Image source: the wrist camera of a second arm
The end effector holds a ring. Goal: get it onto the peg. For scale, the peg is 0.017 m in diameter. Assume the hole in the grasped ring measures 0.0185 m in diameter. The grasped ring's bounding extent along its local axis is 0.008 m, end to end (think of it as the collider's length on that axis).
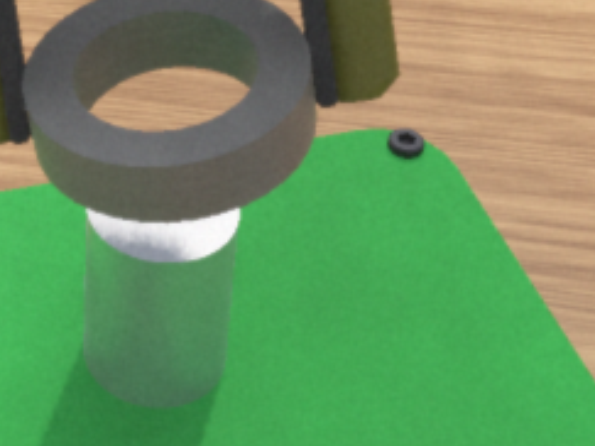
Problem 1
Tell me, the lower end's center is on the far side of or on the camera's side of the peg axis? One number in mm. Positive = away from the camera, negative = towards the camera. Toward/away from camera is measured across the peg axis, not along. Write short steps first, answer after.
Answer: Lower end at [173, 125], peg at [162, 207]
Gap along the axis ≈ 21.0 mm
Pushed straight on, it lands at [164, 269]
Its miss has a component of 62.2 px towards the camera
Scale that way ≈ 6.55 px/mm
Offset = 62.2 / 6.55 = 9.5 mm
So: -9.5
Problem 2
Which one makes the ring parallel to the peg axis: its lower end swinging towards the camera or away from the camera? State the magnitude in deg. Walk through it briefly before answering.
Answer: If it were straight, the ring would be seen about 48° from end-on
It's seen about 49° from end-on
Its top leans 49 - 48 = 1° away from the camera, so its lower end points towards the camera
So: 1° away
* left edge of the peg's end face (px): [86, 200]
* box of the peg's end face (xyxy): [87, 155, 238, 262]
